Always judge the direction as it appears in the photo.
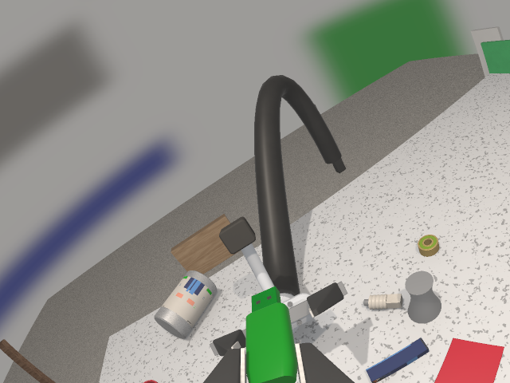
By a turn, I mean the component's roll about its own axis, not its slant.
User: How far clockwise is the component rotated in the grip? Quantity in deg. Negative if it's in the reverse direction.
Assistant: -25
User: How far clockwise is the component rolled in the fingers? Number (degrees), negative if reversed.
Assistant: -25
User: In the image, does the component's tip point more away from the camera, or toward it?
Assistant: Away
